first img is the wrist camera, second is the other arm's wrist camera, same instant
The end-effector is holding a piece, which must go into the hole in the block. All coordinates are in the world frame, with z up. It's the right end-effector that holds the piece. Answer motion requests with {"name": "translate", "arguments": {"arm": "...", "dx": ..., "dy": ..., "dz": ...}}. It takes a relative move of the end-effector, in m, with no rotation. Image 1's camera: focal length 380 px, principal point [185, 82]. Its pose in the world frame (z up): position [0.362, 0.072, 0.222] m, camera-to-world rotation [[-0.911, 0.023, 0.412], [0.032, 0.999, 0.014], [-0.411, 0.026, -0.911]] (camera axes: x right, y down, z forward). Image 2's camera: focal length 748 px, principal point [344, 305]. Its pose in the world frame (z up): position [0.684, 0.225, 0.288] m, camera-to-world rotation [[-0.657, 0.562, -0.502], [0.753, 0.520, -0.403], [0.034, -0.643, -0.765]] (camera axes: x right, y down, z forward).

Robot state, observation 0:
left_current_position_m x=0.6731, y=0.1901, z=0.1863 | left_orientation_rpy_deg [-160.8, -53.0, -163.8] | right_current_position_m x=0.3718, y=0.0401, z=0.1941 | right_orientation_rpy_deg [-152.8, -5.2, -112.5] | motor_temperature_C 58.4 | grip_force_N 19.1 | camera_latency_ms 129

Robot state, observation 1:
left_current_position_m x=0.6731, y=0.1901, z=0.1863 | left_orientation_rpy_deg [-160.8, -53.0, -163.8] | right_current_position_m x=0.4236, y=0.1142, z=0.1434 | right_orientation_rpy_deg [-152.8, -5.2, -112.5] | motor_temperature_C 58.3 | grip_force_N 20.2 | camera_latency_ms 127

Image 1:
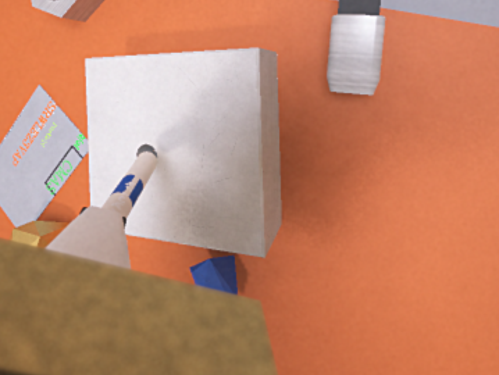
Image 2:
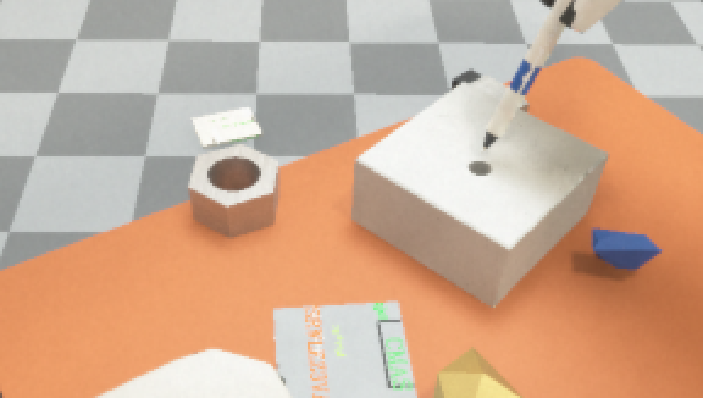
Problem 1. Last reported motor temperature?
58.3 C
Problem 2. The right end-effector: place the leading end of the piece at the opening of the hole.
{"name": "translate", "arguments": {"arm": "right", "dx": 0.0060, "dy": 0.0033, "dz": -0.0039}}
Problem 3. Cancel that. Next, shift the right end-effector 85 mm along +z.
{"name": "translate", "arguments": {"arm": "right", "dx": 0.0000, "dy": 0.0000, "dz": 0.0850}}
